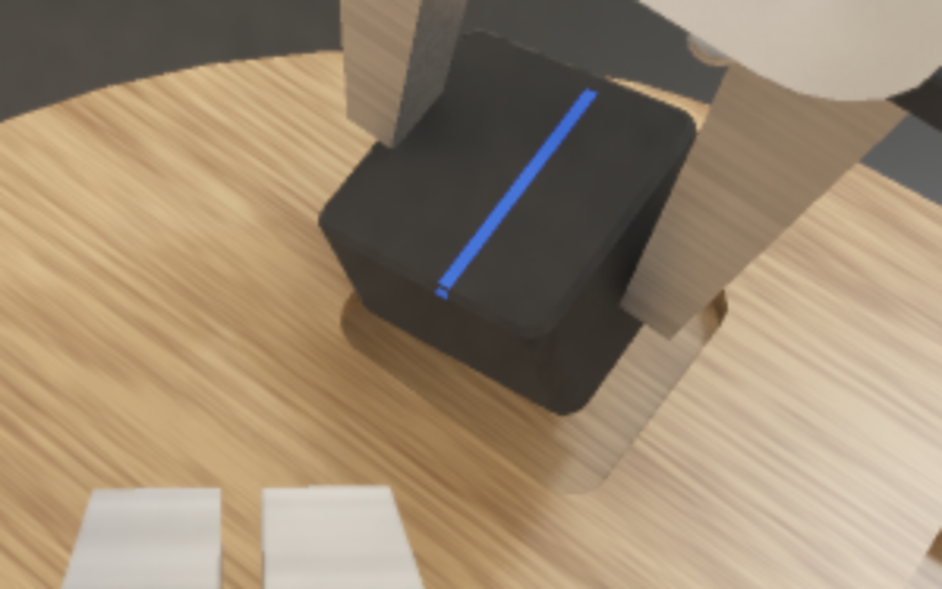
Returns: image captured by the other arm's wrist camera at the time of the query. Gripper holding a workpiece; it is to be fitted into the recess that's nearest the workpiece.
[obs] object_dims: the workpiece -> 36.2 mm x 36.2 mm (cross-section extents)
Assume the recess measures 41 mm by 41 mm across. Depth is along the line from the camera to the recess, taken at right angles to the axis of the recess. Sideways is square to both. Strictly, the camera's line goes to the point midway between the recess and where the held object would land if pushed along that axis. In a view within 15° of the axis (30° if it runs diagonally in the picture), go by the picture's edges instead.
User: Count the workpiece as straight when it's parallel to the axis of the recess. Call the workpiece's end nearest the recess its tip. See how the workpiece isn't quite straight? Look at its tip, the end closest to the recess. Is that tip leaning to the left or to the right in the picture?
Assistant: Right
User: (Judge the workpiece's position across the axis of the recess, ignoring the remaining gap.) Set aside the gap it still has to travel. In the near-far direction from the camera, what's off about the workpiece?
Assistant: It's too far from the camera.
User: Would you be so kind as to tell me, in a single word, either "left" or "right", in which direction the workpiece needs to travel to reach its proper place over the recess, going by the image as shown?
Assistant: right
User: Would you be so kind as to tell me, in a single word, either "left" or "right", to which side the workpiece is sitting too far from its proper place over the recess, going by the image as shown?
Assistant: left
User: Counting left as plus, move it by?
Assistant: -2 mm
